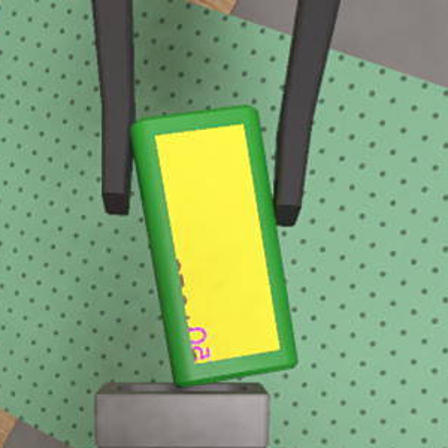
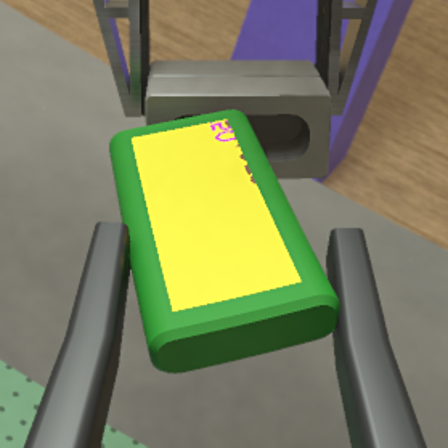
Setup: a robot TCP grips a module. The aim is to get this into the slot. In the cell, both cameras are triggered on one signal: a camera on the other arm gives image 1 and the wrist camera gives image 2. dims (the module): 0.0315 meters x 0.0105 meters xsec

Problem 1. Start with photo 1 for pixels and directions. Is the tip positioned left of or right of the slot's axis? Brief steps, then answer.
Tip at [236, 378], slot at [182, 388]
Gap along the axis ≈ 2.7 mm
Pushed straight in, it lands at [236, 388]
Its miss has a component of 54.3 px right
Scale that way ≈ 3.98 px/mm
Offset = 54.3 / 3.98 = 13.6 mm
Answer: right

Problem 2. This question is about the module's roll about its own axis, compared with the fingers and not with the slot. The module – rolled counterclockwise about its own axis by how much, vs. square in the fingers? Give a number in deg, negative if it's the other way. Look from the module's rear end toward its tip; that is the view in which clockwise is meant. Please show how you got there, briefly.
Across its tip, its midline runs from [179, 388] to [292, 368]
Square in the fingers, that would run from [179, 388] to [294, 368]
So it's rolled about 7° counterclockwise
Answer: 7

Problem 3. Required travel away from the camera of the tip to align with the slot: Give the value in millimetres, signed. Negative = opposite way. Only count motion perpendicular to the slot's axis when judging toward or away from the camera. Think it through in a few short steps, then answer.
Photo 1: tip at [236, 378], slot at [182, 388]
Photo 2: tip at [178, 137], slot at [238, 138]
Let g be the gap along the axis, d the offset away from photo 1's camera, and s the offset to the right in photo 1
s ≈ 13.6 mm
In photo 1 it looks 2.4 mm out along the axis: 0.99 g + 0.15 d - 0.01 s = 2.4
In photo 2 it looks -2.5 mm out along the axis: 0.38 g + 0.9 d - 0.19 s = -2.5
Solving: g = 2.7 mm, d = -1.1 mm
Answer: 1.1

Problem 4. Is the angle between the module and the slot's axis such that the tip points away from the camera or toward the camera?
toward

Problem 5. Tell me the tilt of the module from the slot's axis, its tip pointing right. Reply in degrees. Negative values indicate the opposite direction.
10

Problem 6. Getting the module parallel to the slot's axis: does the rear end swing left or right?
right

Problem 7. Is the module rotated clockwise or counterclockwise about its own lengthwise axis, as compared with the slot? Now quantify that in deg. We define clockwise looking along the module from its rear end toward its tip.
8 degrees counterclockwise

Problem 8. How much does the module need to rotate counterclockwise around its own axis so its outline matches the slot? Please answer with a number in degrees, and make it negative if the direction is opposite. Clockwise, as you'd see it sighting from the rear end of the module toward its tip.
-8
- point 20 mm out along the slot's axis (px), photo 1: [182, 306]
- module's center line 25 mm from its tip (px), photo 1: [219, 277]
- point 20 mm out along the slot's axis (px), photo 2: [245, 175]
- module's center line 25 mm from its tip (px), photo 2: [200, 202]
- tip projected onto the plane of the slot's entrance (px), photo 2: [178, 132]

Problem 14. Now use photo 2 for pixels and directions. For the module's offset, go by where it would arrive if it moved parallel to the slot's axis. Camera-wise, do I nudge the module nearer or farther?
farther

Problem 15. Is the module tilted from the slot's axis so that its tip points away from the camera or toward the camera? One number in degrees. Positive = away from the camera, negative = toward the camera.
-10

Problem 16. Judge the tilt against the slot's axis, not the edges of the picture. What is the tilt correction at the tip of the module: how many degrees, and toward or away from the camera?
10° away from the camera
